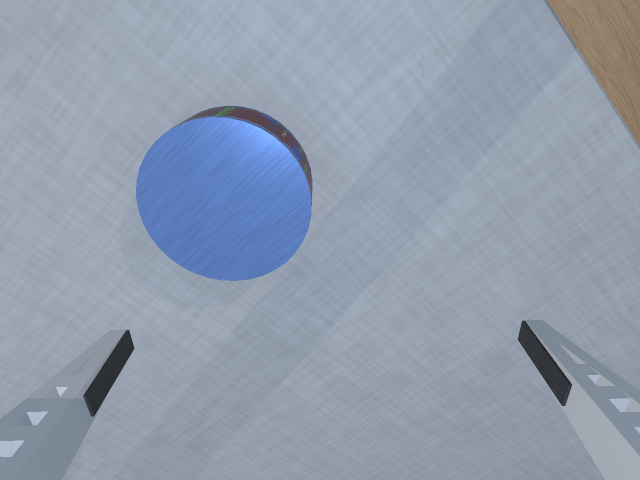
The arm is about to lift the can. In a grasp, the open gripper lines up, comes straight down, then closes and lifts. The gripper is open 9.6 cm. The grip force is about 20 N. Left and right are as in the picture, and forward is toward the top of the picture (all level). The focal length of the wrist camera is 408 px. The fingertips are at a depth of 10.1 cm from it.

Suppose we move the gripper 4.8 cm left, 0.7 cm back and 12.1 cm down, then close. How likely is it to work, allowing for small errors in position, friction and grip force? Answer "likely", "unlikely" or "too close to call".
likely

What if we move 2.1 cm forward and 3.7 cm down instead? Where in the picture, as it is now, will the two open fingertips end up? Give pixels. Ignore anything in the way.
(168, 206) and (479, 198)

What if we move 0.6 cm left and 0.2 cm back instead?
(110, 344) and (495, 334)

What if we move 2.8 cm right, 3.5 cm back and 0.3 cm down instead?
(257, 425) and (586, 418)

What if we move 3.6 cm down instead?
(176, 267) and (470, 259)

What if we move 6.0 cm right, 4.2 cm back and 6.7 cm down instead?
(349, 314) and (567, 309)

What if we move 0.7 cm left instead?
(103, 339) and (491, 329)

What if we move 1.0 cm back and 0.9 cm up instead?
(125, 396) and (527, 387)
